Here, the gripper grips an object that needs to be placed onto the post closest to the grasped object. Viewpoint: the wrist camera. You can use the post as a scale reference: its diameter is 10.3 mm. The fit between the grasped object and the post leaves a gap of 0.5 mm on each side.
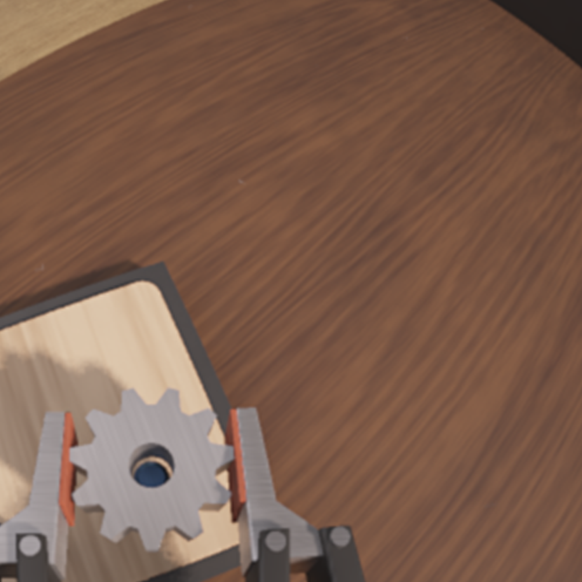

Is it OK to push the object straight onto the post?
Yes. It's lined up and straight, so slide it straight on.
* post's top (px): (151, 477)
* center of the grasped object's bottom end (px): (151, 477)
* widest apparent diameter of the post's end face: 26 px
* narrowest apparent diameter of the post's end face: 25 px

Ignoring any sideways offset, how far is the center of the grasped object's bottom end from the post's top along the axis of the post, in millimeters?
Unclear when looking along the axis: roughly 0 to 13 mm. A look from the side would settle it.
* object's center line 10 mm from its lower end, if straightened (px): (151, 471)
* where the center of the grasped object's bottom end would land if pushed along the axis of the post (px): (151, 477)
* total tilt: 0°
